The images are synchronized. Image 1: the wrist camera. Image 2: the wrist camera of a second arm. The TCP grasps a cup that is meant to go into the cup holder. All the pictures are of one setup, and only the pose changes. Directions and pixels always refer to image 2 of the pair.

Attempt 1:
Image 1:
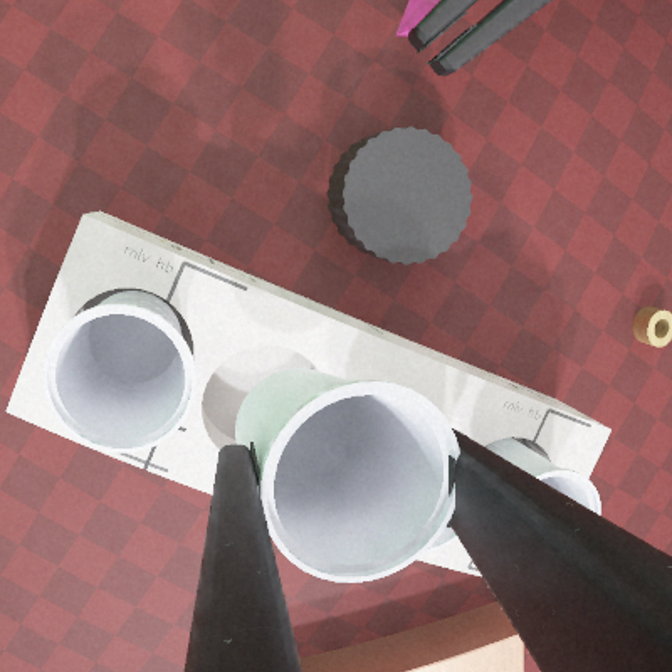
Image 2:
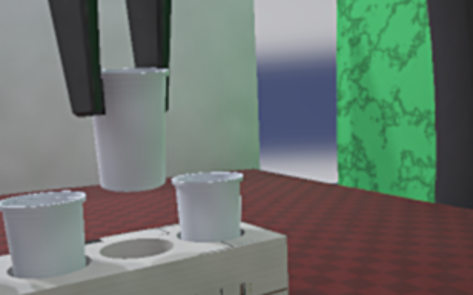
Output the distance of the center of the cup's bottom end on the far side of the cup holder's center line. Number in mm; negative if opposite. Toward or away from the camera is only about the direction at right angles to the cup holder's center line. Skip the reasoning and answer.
-6
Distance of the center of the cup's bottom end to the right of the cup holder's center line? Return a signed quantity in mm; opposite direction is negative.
1

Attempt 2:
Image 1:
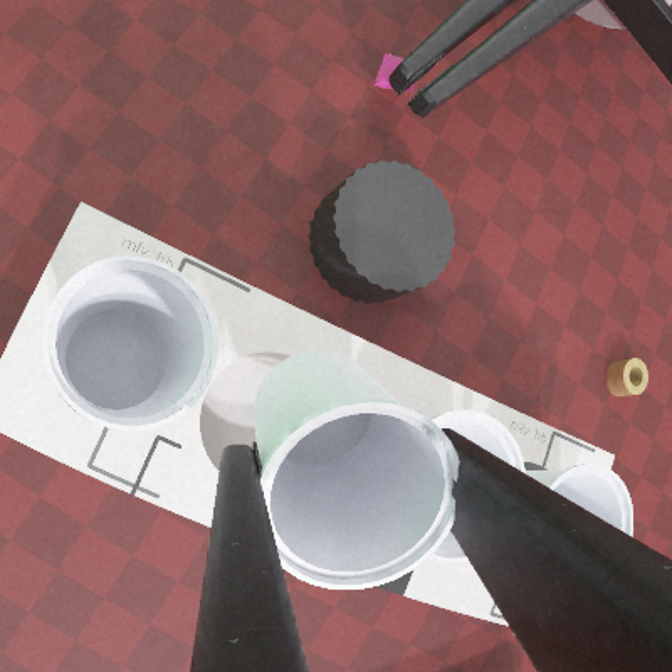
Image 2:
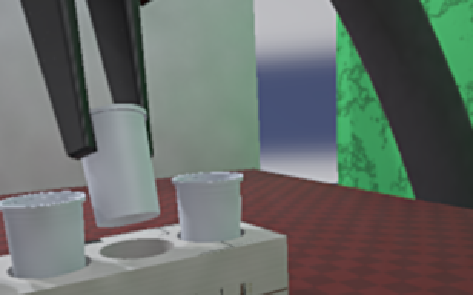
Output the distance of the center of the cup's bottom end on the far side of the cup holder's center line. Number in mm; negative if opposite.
-6
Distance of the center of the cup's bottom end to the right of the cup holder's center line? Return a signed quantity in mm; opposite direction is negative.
-3

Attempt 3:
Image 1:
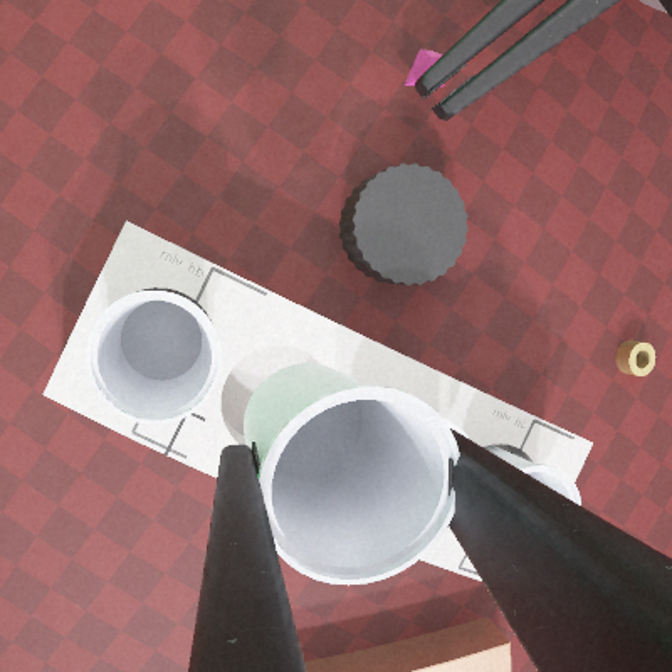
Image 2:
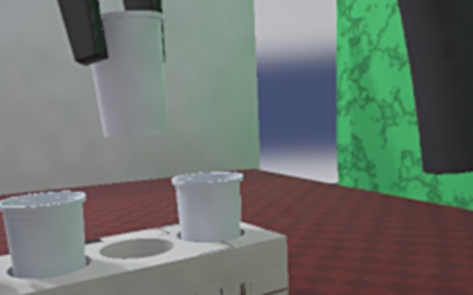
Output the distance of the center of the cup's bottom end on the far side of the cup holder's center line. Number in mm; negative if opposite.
-3
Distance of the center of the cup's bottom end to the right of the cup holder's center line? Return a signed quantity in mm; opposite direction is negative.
4

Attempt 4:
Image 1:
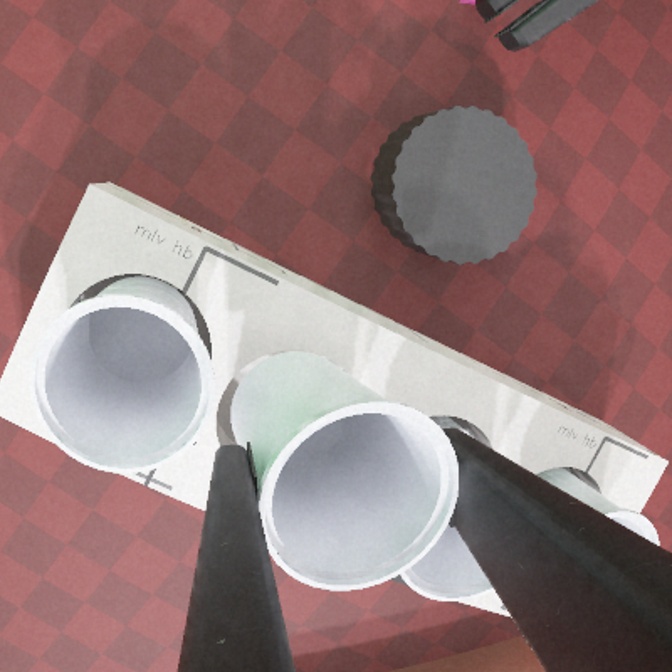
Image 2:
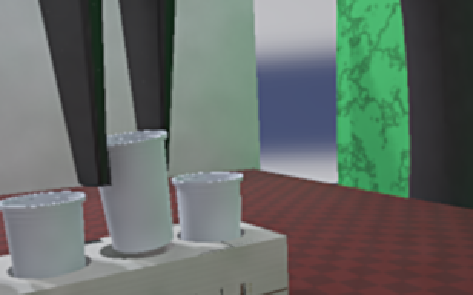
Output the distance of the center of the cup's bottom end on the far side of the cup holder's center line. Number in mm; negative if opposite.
-3
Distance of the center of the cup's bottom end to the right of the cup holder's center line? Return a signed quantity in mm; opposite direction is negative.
3

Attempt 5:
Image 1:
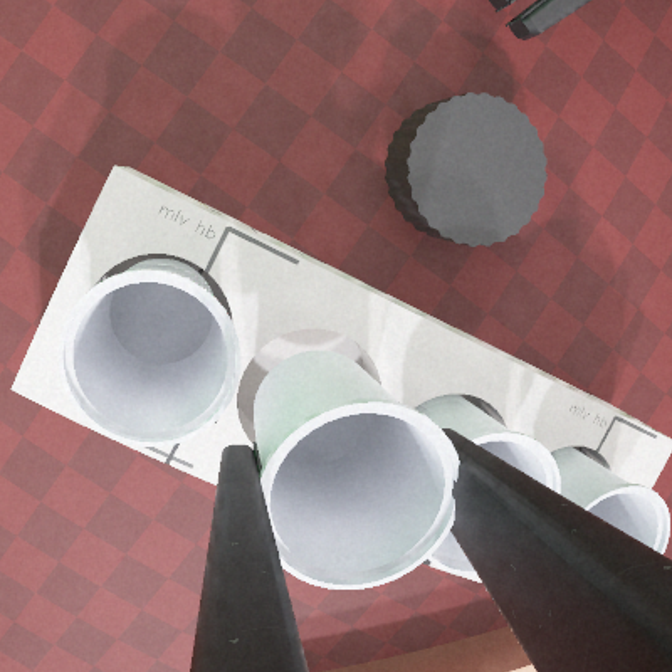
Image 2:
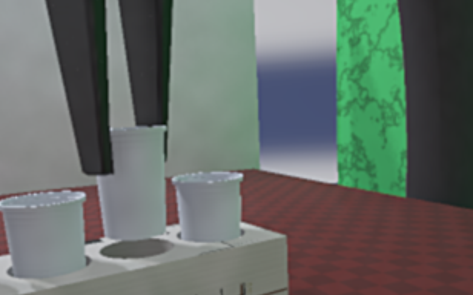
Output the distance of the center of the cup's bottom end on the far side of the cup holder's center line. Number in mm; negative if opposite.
0
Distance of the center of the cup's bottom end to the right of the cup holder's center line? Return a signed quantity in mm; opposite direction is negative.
0

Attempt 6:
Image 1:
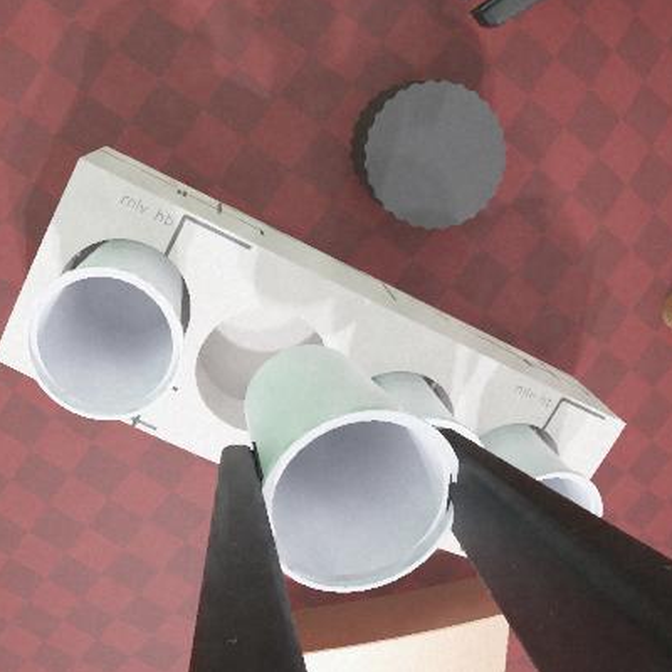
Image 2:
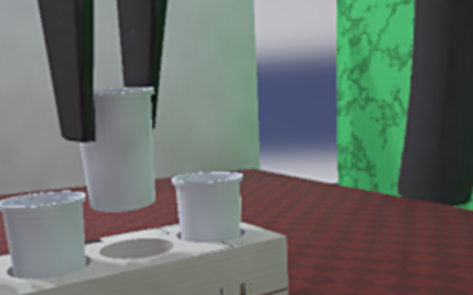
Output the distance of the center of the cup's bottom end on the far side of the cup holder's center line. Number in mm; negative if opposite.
-8
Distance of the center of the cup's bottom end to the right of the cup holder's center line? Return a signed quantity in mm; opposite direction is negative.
-5
